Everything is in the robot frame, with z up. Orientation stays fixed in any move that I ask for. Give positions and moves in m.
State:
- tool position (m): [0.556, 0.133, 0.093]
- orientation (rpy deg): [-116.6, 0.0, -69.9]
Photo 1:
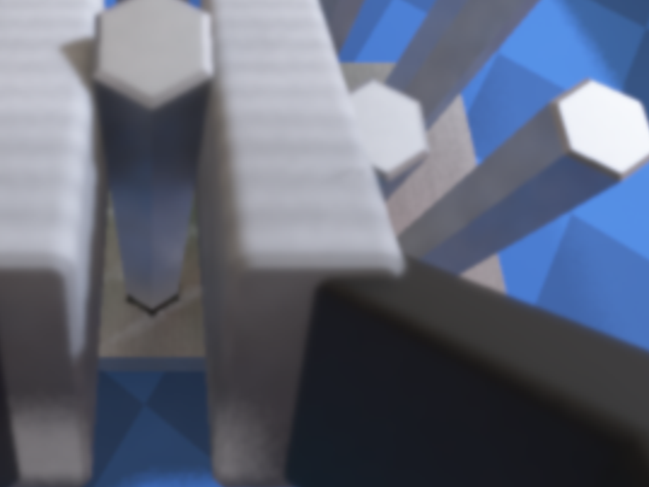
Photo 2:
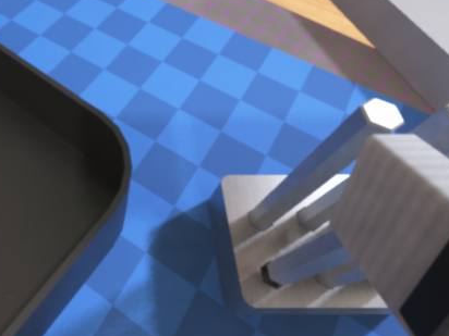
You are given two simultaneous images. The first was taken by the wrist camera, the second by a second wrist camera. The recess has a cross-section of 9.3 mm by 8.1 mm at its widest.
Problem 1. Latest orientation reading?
[-116.6, 0.0, -69.9]

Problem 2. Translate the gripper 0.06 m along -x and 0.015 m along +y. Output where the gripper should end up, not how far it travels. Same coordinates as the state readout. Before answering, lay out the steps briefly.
Now at [0.556, 0.133, 0.093]
Move by [-0.060, 0.015, 0.000]
x: 0.556 - 0.060 = 0.496
y: 0.133 + 0.015 = 0.148
z: 0.093 + 0.000 = 0.093
Final answer: [0.496, 0.148, 0.093]
